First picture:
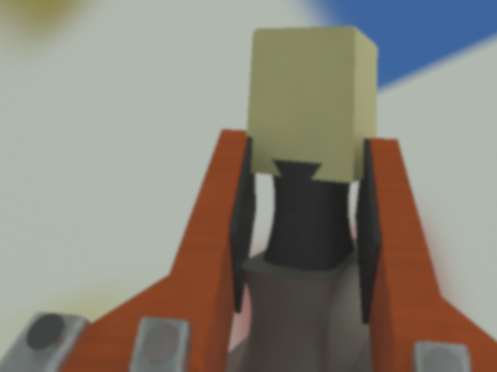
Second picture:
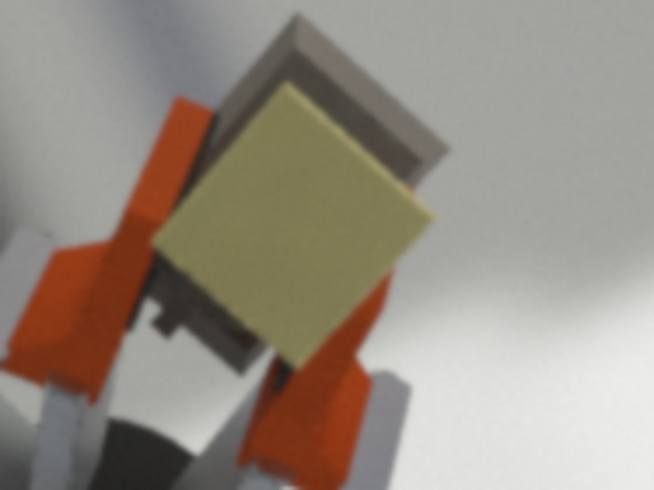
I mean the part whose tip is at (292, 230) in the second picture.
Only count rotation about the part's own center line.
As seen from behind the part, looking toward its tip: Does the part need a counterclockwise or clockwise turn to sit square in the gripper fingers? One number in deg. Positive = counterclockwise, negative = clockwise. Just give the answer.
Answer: -19
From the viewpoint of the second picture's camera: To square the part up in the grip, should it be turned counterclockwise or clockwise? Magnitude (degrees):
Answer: counterclockwise, 19°
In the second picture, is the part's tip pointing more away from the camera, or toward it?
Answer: toward
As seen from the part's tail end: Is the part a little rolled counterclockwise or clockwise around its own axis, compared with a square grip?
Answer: counterclockwise
